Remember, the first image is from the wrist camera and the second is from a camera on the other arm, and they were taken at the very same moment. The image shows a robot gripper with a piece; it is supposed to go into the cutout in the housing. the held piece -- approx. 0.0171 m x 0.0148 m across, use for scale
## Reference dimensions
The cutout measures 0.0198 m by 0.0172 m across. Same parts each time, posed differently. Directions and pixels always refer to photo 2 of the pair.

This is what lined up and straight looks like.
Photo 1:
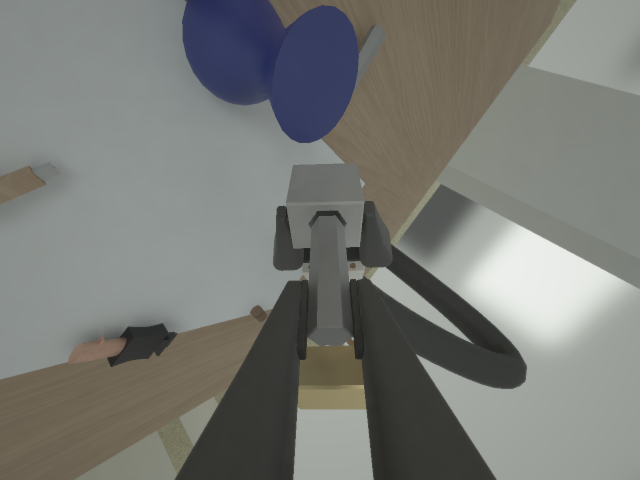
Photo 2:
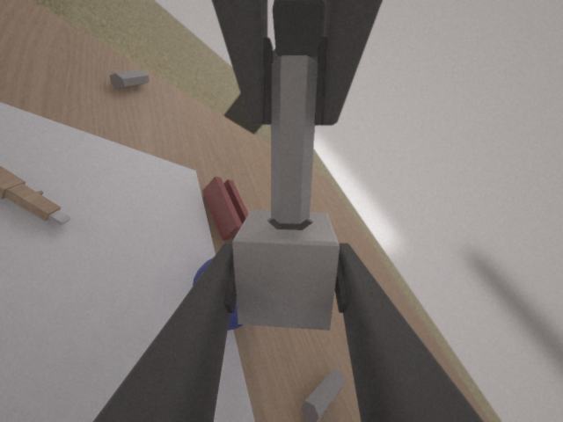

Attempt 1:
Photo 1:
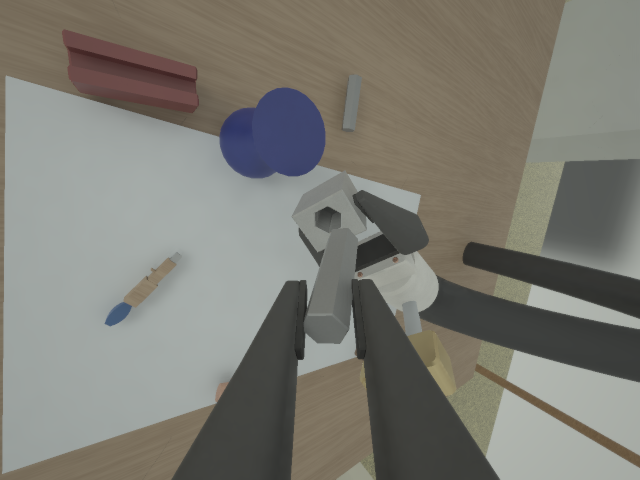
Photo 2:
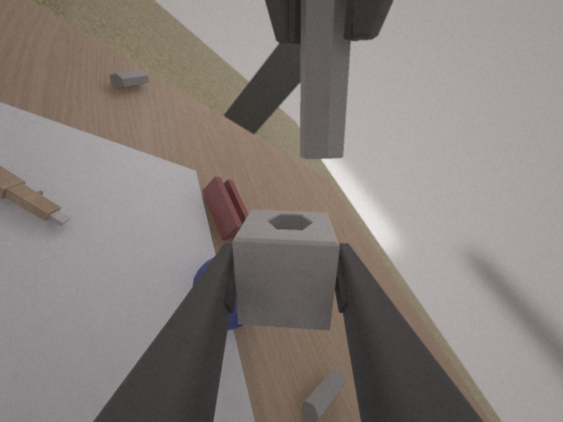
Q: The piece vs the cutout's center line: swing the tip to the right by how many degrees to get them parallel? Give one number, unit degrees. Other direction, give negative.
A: -2
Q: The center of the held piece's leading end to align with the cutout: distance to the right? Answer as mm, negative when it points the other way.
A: -11.3
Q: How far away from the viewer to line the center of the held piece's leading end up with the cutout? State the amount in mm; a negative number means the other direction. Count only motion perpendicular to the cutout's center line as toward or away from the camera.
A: +2.4
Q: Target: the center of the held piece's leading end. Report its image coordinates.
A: [320, 157]
